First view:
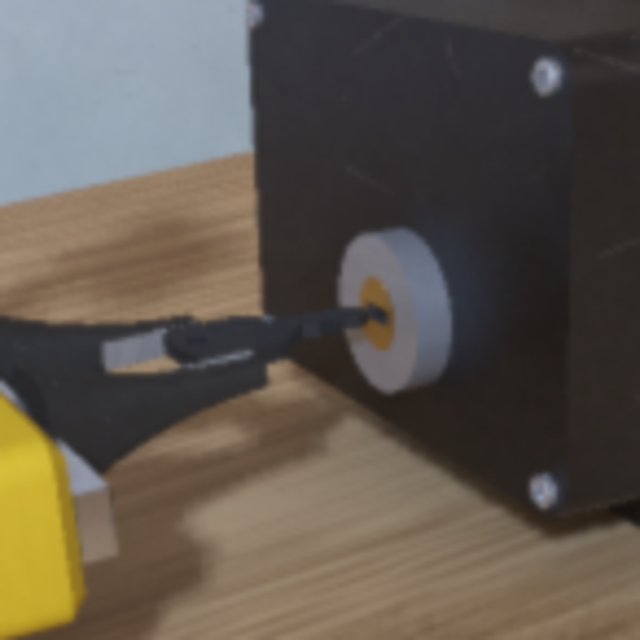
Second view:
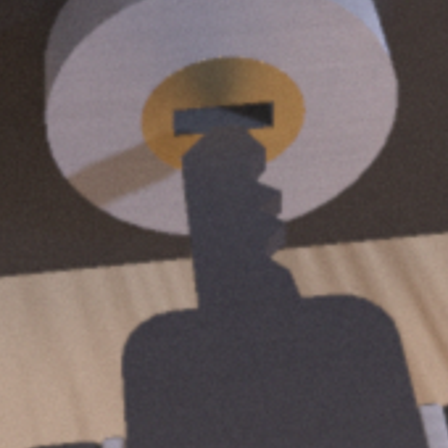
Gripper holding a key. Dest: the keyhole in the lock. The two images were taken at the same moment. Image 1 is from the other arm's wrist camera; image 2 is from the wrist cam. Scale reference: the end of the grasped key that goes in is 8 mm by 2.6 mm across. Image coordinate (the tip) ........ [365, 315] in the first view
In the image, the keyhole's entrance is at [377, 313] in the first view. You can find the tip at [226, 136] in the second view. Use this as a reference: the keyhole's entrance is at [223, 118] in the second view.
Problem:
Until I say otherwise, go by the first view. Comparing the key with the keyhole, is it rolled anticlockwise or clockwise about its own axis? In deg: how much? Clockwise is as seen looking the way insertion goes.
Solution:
0 degrees
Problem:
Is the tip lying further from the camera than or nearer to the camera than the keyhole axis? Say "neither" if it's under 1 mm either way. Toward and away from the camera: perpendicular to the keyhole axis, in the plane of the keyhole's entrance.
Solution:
neither
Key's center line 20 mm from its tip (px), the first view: [268, 335]
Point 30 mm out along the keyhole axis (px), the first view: [229, 343]
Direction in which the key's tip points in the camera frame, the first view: [0.94, -0.21, 0.27]
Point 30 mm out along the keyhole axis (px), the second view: [271, 426]
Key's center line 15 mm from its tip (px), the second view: [248, 279]
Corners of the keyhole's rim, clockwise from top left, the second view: [171, 109], [273, 100], [273, 127], [173, 136]
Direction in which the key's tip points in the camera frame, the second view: [-0.10, -0.66, 0.74]
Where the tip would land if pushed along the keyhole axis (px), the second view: [223, 117]
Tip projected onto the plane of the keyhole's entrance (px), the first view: [377, 313]
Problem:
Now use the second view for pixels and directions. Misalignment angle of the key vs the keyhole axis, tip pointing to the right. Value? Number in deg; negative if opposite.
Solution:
0
